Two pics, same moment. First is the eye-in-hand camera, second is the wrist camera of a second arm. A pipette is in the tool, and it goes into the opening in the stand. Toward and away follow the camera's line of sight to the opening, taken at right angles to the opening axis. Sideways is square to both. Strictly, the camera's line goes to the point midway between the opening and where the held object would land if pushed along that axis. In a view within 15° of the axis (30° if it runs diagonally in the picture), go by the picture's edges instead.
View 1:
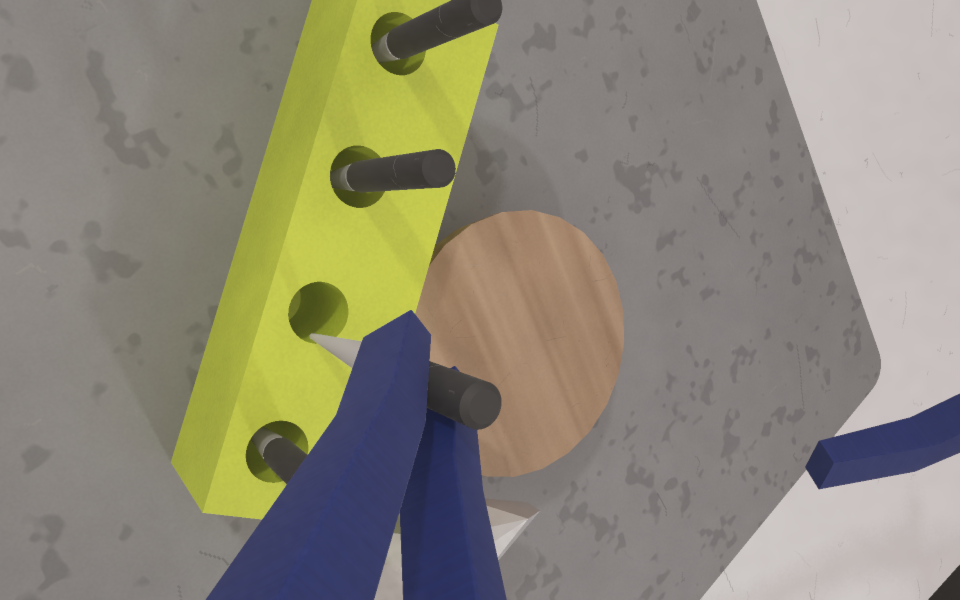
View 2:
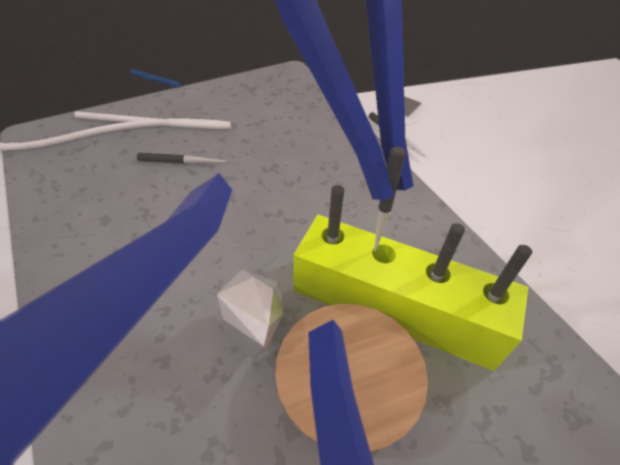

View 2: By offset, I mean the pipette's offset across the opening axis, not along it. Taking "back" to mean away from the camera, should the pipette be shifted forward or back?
forward

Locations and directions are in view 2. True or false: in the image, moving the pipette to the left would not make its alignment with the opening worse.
False
